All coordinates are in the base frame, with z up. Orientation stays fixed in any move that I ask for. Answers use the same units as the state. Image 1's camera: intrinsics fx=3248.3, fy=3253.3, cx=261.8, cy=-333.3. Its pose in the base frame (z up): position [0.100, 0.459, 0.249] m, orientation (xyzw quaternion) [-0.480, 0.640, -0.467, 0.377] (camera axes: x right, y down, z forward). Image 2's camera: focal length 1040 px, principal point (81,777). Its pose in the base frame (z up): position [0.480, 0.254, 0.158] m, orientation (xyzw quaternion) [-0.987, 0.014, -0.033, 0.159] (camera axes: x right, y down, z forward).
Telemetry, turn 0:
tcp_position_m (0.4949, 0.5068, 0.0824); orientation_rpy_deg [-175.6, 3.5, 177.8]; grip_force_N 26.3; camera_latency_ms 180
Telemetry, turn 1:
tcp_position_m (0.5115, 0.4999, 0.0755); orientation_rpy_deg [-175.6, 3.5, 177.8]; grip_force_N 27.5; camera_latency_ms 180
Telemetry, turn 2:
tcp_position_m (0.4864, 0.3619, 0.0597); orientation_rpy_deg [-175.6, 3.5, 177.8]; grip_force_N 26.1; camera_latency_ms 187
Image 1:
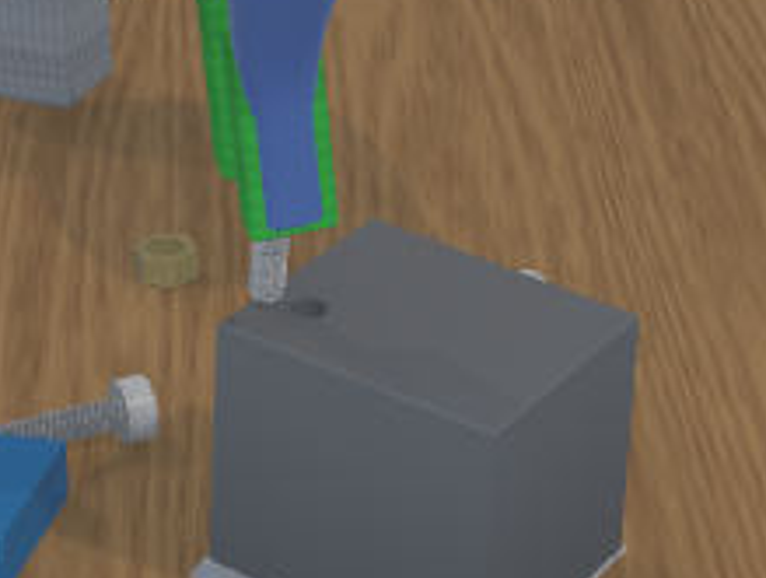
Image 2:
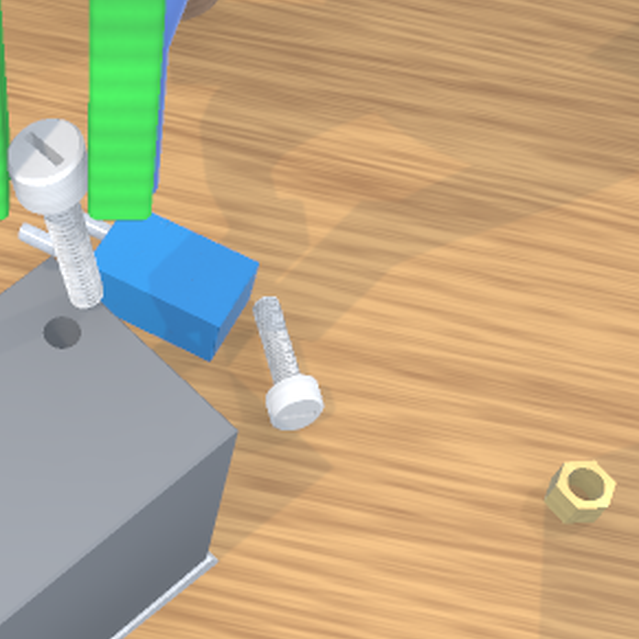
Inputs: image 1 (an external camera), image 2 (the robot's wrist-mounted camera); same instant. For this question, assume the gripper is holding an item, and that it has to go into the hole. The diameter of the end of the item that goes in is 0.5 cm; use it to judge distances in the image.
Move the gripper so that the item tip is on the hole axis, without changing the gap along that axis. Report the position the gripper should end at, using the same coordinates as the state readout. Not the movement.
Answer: (0.4828, 0.3567, 0.0592)

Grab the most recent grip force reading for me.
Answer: 26.1 N
